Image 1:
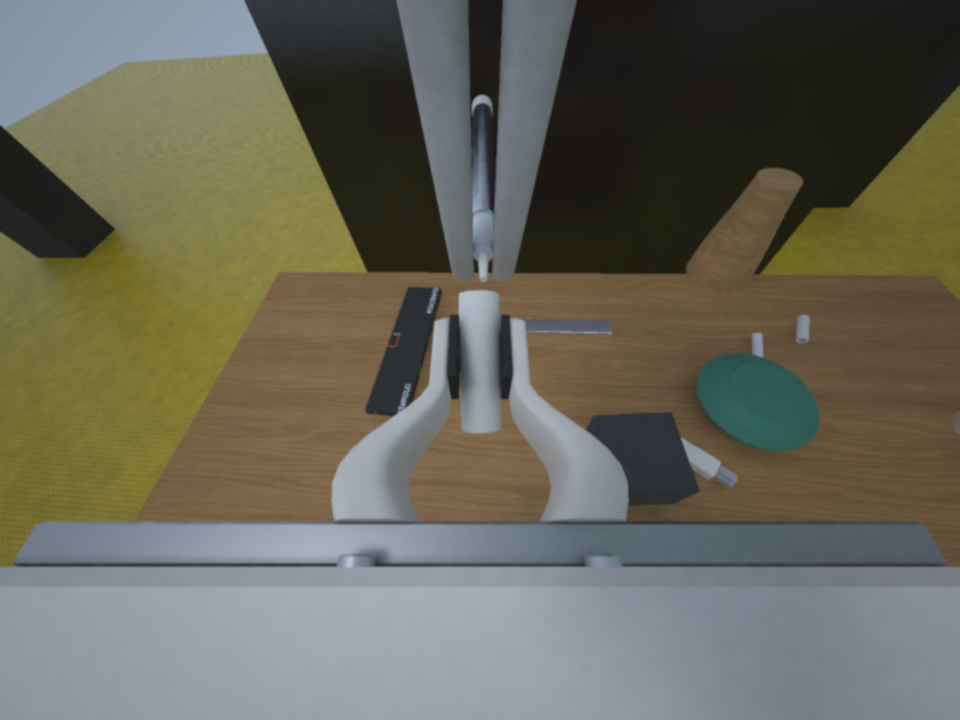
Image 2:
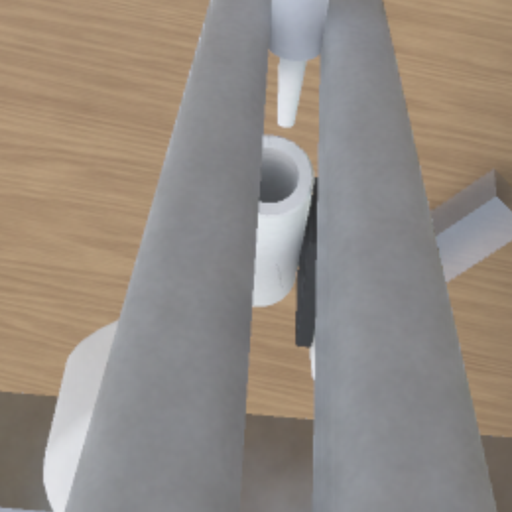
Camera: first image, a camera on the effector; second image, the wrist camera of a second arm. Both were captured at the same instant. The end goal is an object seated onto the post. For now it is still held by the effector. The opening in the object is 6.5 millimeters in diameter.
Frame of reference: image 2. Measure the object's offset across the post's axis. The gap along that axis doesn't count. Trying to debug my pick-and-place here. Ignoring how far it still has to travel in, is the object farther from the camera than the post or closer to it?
Closer

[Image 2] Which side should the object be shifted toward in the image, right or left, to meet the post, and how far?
Right, 1.1 mm

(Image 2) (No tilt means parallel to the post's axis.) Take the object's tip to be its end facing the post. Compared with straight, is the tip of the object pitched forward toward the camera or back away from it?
The tip is pitched forward toward the camera.

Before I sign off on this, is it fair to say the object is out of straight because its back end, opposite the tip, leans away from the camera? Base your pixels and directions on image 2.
Yes

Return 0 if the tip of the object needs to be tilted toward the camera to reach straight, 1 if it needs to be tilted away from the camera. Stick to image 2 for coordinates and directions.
1
